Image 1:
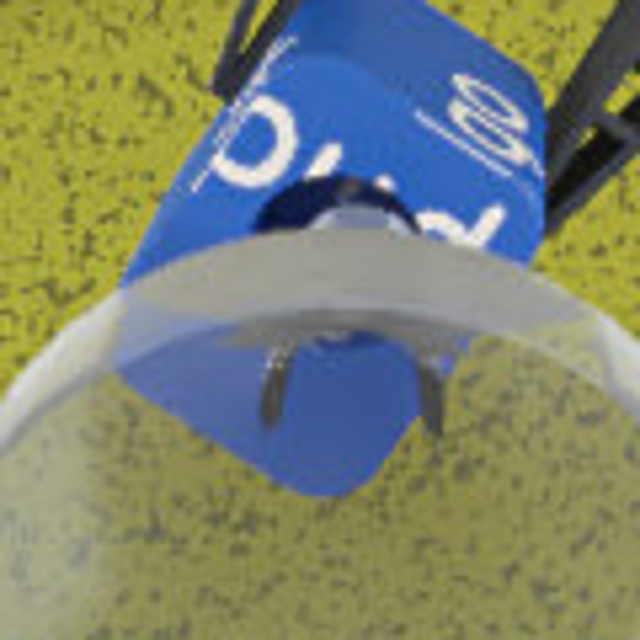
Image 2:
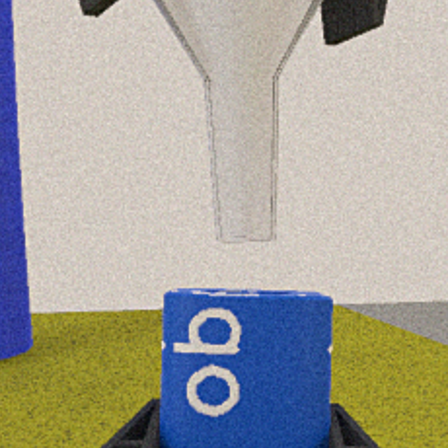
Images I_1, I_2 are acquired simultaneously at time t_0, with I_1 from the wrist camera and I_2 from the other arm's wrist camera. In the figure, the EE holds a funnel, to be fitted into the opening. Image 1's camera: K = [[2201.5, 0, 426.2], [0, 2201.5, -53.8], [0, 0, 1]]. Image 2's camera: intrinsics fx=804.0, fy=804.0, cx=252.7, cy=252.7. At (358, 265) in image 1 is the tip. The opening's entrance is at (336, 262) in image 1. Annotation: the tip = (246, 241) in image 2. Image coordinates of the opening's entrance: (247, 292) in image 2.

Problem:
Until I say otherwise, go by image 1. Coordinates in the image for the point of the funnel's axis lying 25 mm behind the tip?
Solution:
(353, 389)

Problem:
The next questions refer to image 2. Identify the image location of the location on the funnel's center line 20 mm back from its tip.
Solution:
(242, 126)

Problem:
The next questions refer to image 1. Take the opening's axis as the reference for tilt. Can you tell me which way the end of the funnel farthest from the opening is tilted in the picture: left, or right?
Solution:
Right

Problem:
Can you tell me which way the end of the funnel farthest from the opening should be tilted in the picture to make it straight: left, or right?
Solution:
Left

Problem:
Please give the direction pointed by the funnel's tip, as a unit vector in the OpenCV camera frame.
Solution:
[-0.02, -0.21, 0.98]

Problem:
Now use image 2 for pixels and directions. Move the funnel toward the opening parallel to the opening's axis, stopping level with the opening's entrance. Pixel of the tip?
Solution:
(244, 292)

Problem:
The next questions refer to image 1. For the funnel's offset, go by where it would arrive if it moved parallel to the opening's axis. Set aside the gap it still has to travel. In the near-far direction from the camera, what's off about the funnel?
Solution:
It's too near the camera.

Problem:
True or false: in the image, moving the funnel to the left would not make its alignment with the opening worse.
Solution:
True

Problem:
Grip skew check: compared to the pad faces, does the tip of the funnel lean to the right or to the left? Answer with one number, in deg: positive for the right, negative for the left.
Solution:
0

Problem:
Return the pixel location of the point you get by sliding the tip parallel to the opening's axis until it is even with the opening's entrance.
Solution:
(367, 228)

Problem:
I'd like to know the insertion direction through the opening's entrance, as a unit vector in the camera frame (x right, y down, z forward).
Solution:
[0.06, -0.22, 0.97]
